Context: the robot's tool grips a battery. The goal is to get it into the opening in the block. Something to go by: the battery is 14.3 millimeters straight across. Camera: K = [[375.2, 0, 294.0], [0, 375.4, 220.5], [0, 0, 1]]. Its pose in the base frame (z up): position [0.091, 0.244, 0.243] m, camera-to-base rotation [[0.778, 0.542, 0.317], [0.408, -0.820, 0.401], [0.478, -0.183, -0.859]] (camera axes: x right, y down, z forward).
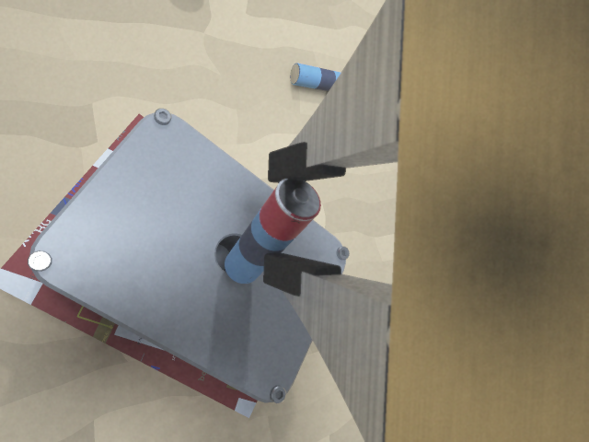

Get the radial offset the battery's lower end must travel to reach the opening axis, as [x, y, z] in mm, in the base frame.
[-3.0, 4.5, 0.0]
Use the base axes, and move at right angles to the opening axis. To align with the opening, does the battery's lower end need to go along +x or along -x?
-x
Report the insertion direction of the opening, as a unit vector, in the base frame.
[0.00, 0.00, -1.00]
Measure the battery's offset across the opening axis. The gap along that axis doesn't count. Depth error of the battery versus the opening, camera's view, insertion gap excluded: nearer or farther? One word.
nearer
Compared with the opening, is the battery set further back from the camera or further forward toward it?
Further forward
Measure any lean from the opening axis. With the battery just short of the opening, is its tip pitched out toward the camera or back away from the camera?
Out toward the camera
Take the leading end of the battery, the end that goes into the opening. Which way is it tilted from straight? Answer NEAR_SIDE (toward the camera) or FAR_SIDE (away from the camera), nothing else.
NEAR_SIDE
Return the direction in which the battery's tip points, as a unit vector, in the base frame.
[0.17, -0.27, -0.95]
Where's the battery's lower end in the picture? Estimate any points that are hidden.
[242, 266]
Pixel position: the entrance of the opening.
[235, 254]
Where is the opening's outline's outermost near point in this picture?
[217, 259]
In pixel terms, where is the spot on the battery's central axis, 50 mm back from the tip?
[299, 197]
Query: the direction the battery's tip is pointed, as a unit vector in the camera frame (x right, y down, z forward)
[-0.43, 0.49, 0.76]
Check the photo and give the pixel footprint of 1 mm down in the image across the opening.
2.5
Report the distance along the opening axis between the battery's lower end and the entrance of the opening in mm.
6.8 mm
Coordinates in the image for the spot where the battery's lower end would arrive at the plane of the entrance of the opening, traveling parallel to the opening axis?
[236, 267]
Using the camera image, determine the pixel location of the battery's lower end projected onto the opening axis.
[241, 252]
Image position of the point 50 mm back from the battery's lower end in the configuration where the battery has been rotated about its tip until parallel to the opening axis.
[308, 252]
